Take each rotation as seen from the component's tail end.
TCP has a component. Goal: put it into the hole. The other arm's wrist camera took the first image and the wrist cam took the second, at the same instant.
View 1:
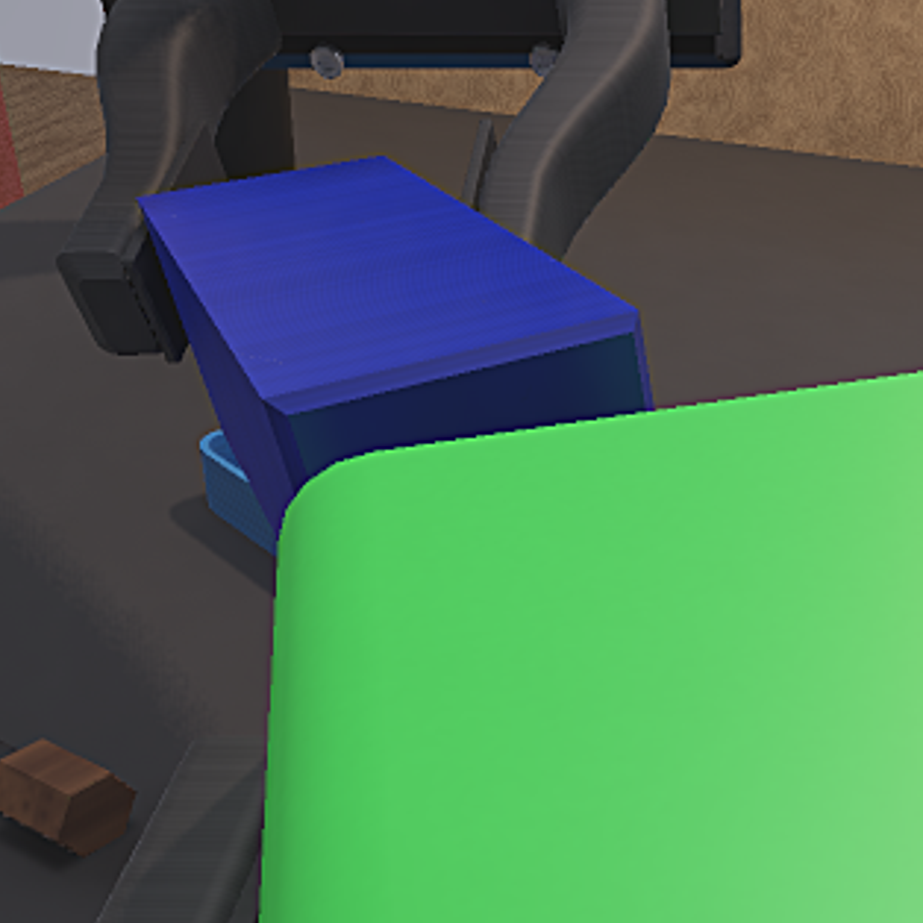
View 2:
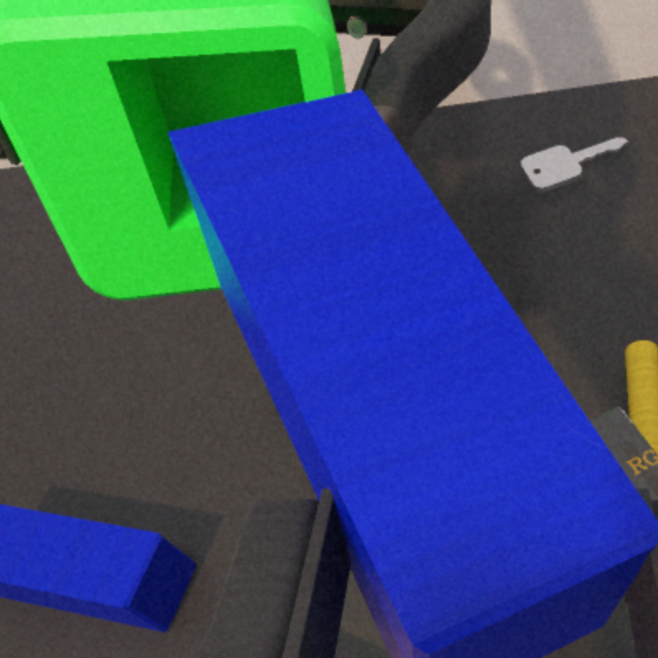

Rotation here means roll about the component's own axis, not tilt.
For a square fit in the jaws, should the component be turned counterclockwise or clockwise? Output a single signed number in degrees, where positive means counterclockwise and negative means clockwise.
5
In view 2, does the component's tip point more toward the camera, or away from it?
away
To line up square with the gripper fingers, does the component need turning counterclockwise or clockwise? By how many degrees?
counterclockwise, 5°
